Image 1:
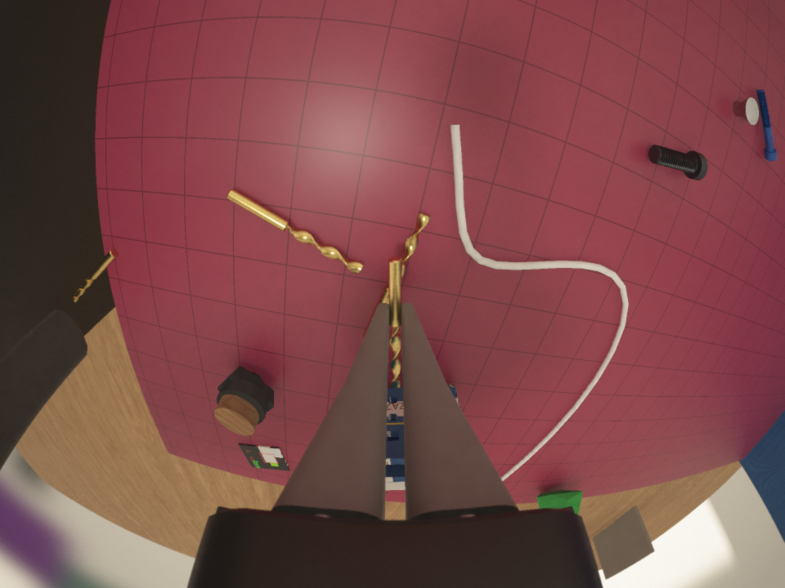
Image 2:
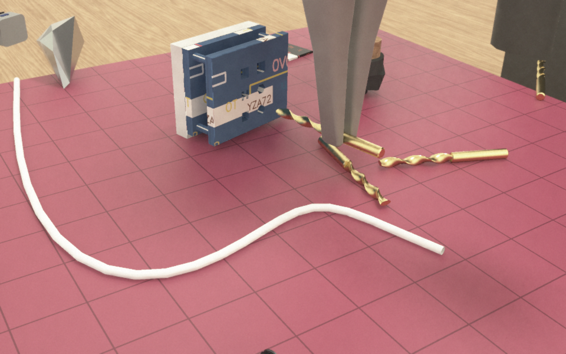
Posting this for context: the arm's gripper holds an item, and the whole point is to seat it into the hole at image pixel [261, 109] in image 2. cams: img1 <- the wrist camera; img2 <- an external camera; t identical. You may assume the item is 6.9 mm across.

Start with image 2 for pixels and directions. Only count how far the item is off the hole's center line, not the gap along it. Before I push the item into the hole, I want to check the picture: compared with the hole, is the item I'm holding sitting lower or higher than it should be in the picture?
higher
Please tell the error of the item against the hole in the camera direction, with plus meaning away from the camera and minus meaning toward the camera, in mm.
-5.7 mm
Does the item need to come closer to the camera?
No.
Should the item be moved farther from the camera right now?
Yes
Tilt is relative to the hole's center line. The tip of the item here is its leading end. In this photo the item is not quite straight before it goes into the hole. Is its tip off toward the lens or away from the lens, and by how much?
Away from the lens, 3.3°
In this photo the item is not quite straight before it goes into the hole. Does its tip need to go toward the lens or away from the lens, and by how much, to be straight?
Toward the lens, 3.3°
